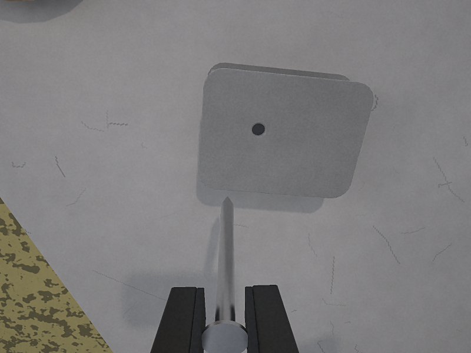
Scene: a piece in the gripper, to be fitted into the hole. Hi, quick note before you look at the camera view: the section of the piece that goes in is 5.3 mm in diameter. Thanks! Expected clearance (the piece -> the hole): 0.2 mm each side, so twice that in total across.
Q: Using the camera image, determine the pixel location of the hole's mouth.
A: (258, 130)

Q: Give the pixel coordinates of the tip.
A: (227, 197)

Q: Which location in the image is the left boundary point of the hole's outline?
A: (252, 131)

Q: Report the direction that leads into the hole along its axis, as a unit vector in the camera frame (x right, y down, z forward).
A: [-0.02, -0.41, 0.91]

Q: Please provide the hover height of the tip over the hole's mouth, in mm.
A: 7

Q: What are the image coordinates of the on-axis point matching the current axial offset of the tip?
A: (260, 135)

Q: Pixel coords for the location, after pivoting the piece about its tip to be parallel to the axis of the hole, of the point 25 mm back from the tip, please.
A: (227, 228)

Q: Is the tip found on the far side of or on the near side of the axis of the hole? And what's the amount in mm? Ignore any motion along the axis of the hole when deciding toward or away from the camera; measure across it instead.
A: 27 mm to the far side

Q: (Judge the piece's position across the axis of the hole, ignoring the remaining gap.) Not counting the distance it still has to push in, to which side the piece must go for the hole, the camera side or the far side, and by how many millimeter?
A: To the camera side, 27 mm.

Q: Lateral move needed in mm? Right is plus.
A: 17 mm

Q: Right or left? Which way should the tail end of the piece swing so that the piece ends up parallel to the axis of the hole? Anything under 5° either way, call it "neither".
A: neither
